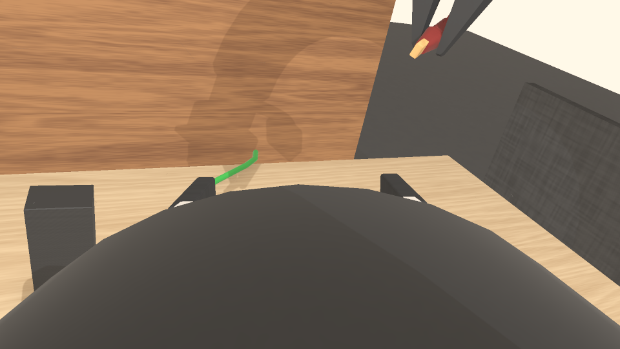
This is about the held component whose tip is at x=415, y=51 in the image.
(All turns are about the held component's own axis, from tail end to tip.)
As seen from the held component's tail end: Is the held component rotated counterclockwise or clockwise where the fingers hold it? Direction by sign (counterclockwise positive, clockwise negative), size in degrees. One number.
19
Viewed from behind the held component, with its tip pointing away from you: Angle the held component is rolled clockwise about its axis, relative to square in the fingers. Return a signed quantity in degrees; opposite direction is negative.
-19
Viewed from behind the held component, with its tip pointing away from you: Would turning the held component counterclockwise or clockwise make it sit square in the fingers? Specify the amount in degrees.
clockwise, 19°
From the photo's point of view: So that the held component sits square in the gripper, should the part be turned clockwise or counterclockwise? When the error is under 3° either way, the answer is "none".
counterclockwise
